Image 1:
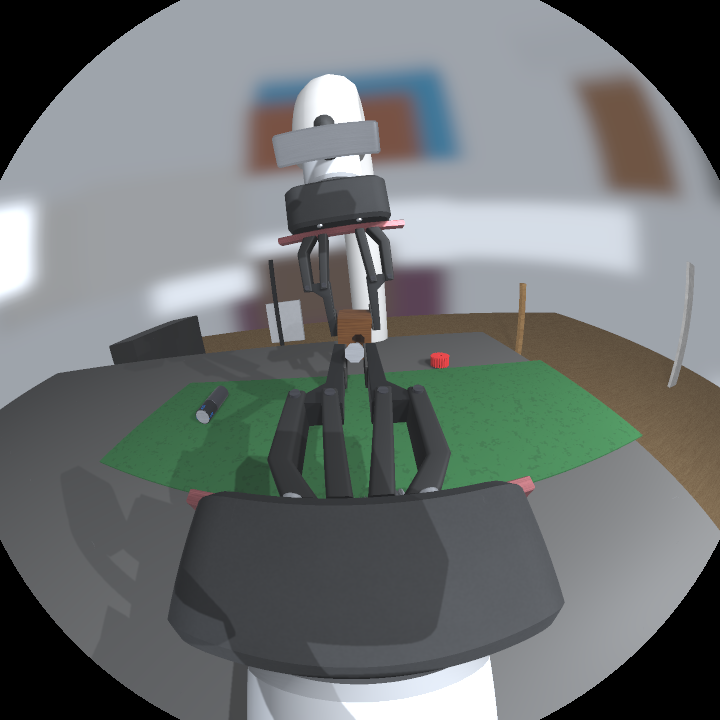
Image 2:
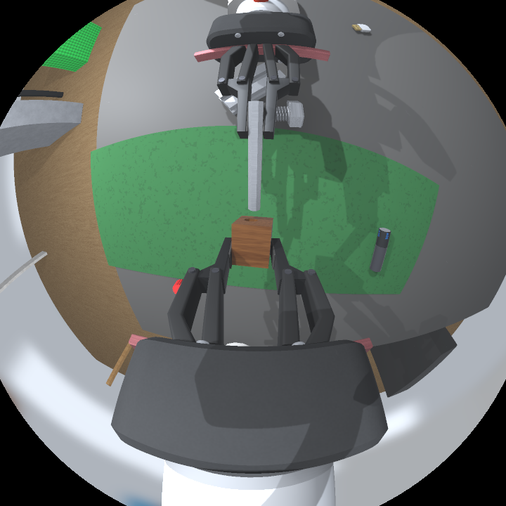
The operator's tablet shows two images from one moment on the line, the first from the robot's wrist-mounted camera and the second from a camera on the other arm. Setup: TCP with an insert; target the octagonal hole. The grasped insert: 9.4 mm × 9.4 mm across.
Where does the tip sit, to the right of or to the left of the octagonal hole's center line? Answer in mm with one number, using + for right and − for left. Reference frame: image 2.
2.2
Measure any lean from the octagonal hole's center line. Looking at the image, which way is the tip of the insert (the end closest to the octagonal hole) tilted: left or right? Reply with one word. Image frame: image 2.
right
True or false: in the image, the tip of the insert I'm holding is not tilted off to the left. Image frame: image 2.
True
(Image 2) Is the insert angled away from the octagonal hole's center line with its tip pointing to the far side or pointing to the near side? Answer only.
Far side
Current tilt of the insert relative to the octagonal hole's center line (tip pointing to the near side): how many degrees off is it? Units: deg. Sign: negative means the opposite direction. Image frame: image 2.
-21
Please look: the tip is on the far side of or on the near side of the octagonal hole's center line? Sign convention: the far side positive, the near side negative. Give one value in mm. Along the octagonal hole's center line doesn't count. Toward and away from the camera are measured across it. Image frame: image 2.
3.4
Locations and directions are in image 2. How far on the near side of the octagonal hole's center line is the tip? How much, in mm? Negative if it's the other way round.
-3.4
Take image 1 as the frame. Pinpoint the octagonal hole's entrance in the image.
(358, 340)
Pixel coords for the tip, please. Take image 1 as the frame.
(356, 348)
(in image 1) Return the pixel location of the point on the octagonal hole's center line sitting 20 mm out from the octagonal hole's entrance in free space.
(358, 349)
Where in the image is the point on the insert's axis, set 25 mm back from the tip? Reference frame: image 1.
(356, 349)
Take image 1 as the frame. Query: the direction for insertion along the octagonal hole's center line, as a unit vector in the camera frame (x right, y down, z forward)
[-0.02, -0.43, 0.90]
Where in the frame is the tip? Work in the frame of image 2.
(254, 208)
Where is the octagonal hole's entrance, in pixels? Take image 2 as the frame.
(250, 220)
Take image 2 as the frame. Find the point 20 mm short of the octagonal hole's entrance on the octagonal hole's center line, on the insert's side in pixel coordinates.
(252, 195)
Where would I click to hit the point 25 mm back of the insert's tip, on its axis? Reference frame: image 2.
(254, 179)
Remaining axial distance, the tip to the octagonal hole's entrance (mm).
9.3 mm
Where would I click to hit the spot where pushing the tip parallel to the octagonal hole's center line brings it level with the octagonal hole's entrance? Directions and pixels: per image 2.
(253, 219)
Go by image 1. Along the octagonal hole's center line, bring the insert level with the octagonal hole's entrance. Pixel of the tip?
(356, 344)
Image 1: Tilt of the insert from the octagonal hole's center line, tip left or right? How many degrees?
0°
